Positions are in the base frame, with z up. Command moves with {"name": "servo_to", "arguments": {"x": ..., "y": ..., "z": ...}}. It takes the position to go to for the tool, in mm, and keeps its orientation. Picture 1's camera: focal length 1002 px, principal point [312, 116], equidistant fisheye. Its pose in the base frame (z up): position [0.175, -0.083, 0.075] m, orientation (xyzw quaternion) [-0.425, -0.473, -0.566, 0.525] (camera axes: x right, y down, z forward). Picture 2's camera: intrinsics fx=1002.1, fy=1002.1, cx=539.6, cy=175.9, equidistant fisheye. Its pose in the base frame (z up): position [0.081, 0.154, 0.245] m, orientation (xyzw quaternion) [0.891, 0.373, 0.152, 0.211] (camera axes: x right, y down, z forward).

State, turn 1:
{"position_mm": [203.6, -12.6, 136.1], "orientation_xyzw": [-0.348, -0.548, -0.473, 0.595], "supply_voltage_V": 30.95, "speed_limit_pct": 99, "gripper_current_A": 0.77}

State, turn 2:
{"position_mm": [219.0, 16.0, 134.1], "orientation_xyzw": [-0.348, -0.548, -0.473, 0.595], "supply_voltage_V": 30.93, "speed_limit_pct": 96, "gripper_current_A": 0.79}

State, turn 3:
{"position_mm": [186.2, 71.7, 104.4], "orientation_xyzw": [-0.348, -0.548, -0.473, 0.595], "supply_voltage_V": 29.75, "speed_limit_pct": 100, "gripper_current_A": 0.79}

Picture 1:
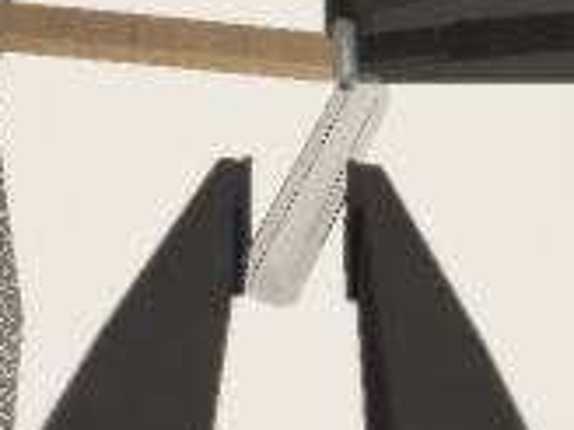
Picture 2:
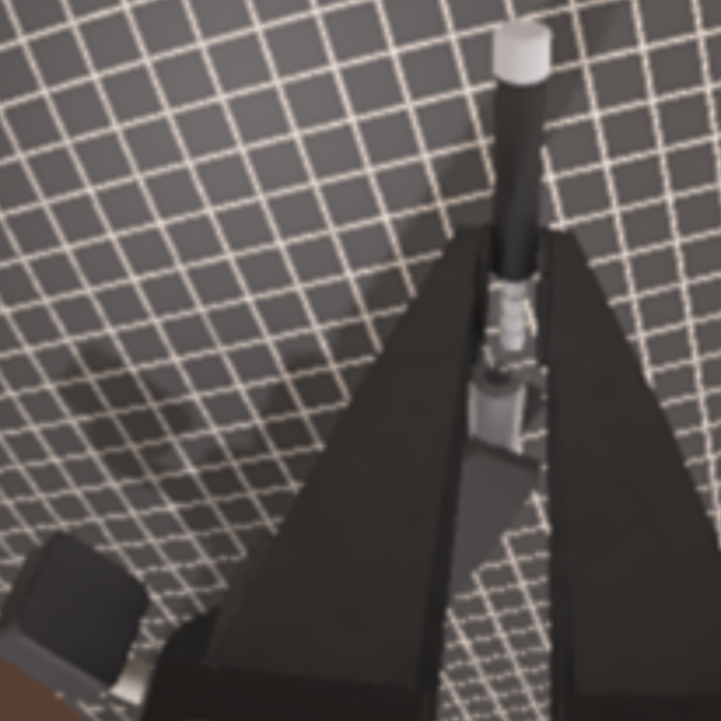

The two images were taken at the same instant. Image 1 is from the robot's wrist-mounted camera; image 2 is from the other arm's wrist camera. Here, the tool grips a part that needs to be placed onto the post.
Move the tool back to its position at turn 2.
{"name": "servo_to", "arguments": {"x": 219.0, "y": 16.0, "z": 134.1}}
